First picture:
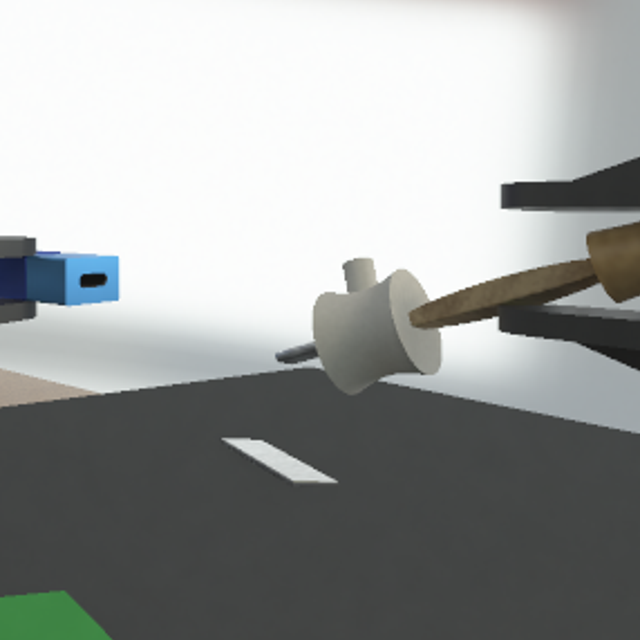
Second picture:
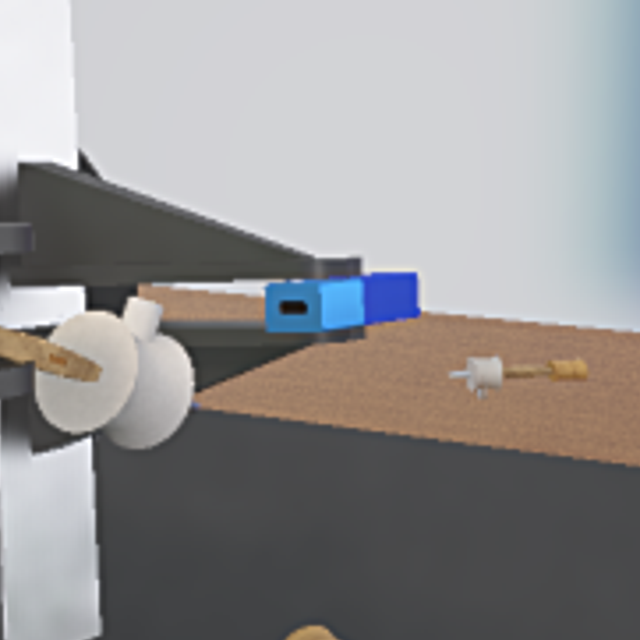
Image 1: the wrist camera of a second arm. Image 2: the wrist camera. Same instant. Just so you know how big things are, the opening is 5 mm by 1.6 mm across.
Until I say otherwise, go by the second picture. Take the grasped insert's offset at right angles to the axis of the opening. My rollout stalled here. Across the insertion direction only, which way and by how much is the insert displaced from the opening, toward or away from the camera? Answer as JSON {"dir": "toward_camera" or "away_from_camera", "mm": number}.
{"dir": "toward_camera", "mm": 6}
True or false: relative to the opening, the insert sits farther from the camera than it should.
False
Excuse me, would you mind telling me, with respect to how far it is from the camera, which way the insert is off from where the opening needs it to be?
Too near the camera
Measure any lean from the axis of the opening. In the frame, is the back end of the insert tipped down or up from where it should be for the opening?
up
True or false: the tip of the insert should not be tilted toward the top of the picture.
False
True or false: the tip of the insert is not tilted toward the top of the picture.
True
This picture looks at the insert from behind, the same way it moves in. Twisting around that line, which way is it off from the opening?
Clockwise.
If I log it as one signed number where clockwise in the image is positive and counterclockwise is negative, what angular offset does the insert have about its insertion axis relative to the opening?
12°
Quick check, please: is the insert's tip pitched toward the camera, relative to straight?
No
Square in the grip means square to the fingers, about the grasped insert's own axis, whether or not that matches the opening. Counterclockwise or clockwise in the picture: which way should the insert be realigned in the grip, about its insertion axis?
counterclockwise
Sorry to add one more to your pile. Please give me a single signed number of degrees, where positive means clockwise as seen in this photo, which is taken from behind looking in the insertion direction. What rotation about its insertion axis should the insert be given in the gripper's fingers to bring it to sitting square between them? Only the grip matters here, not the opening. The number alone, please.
-11
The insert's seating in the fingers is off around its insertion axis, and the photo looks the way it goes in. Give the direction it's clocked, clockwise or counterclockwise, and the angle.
clockwise, 11°
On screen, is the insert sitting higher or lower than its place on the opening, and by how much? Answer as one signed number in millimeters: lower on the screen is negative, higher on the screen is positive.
-10 mm
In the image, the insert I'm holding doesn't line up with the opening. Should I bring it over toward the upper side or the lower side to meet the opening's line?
upper
